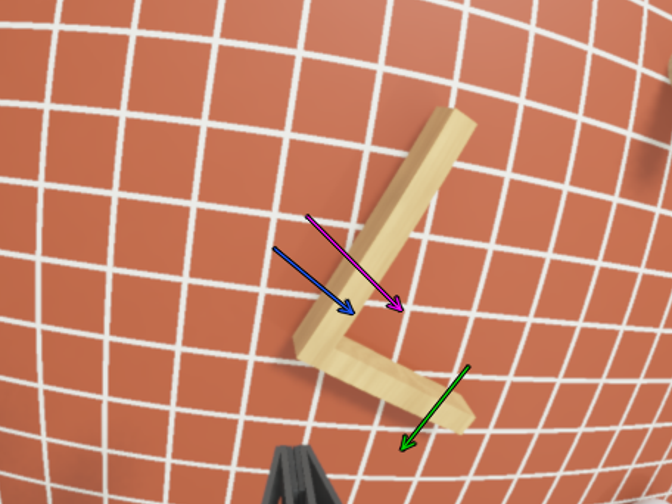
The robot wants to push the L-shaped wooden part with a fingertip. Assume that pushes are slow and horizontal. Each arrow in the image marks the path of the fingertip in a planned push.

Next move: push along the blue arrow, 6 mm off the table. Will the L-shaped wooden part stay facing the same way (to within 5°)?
No
